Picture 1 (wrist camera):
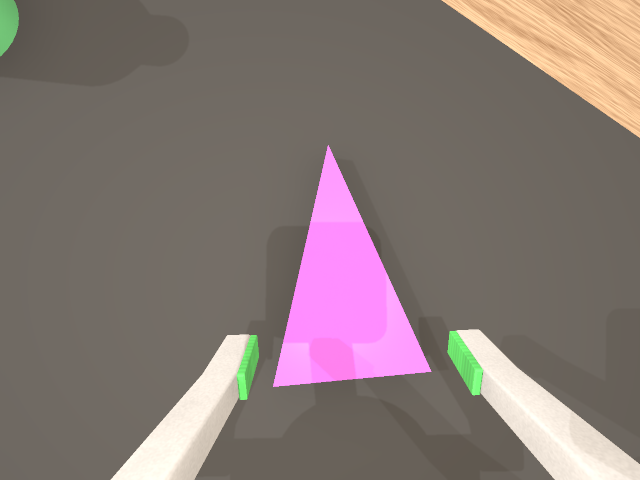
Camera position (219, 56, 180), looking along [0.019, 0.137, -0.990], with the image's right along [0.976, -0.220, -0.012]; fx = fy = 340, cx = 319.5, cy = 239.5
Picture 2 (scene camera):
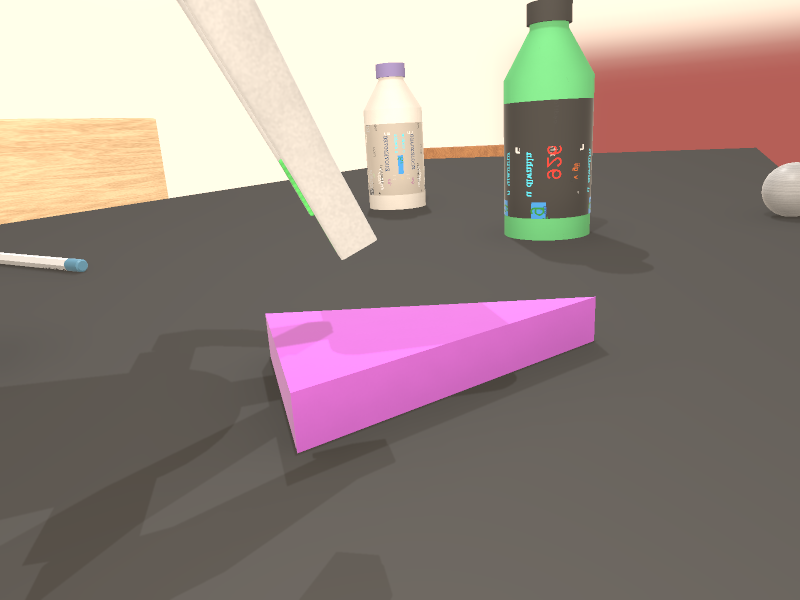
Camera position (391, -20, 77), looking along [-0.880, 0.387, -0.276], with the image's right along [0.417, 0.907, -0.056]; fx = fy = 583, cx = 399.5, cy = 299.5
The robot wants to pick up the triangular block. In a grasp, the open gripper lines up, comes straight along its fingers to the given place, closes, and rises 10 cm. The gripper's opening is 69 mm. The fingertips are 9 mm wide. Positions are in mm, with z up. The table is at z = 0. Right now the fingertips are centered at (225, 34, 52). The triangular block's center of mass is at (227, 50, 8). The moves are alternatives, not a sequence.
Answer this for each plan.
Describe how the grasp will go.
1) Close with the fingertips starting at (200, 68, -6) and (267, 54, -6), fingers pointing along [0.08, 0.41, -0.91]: A finger hits the table on the way in.
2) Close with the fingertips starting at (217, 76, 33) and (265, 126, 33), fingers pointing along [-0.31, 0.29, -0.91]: The fingers miss it, and close on air.
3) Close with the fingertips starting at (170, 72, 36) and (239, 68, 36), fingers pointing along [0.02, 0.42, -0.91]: The fingers miss it, and close on air.
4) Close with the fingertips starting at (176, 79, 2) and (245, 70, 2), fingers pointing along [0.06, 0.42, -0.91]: A finger hits the triangular block on the way in.
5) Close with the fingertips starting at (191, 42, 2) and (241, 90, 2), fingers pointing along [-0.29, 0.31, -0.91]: A finger hits the triangular block on the way in.
